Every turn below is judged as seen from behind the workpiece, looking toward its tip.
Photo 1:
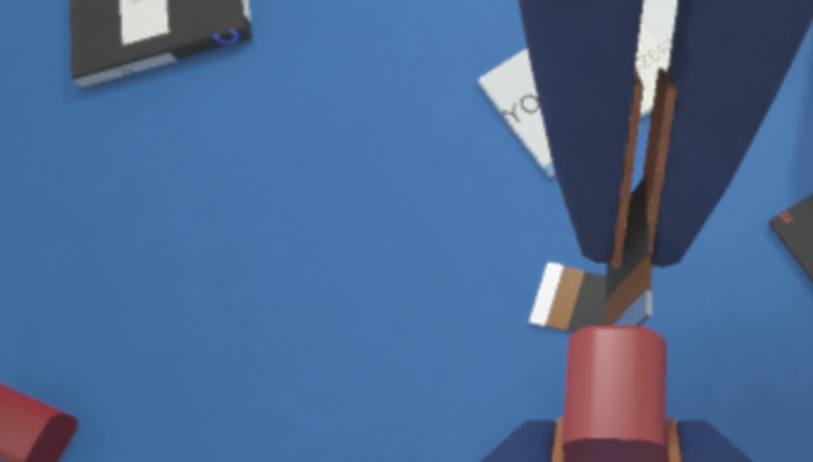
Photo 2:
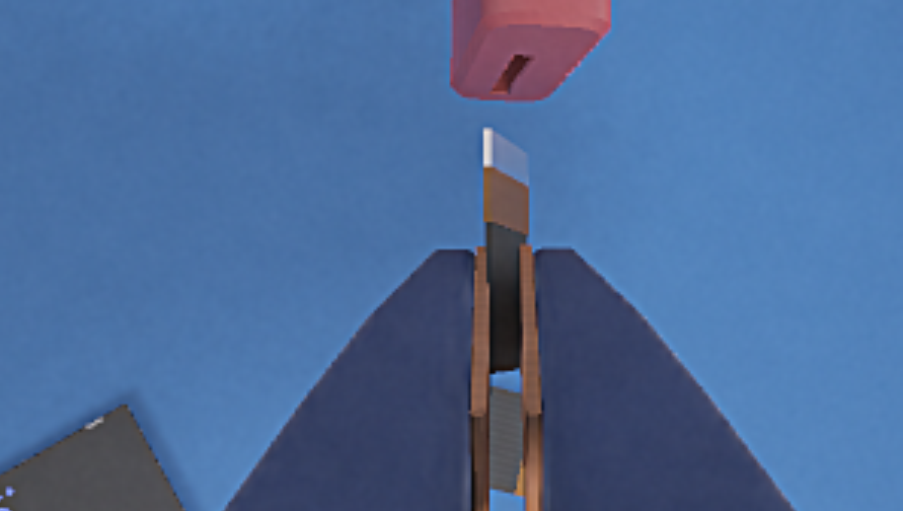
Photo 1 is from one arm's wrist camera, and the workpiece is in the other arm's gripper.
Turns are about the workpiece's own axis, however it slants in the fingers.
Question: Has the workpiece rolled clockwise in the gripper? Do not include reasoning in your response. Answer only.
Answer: No
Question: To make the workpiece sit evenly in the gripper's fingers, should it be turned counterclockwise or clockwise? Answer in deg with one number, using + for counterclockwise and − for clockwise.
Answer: -15
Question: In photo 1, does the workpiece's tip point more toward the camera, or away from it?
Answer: Toward
